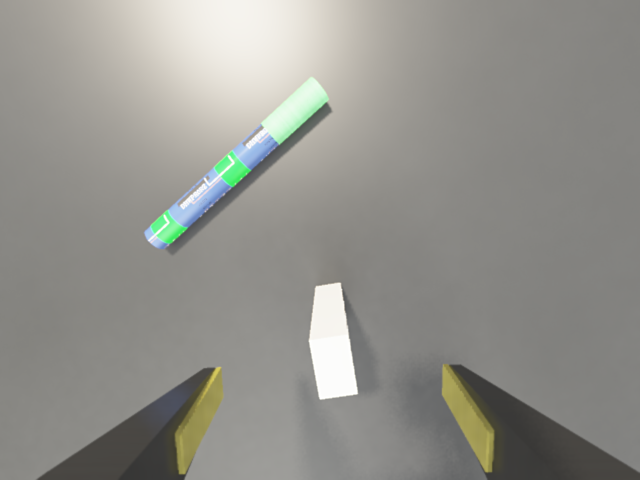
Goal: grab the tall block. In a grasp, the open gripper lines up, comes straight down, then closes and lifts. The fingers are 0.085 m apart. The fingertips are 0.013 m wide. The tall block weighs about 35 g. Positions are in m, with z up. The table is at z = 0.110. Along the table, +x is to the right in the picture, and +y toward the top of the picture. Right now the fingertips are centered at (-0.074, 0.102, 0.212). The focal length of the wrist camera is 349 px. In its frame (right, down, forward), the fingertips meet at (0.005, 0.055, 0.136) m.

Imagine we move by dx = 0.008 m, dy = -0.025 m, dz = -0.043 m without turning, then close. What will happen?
A finger catches its edge, and pushes it aside.

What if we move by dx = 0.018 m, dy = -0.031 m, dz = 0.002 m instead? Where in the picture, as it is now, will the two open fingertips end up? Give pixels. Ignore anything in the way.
(268, 460) and (485, 458)

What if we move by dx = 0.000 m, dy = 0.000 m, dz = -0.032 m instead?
(242, 346) and (420, 343)
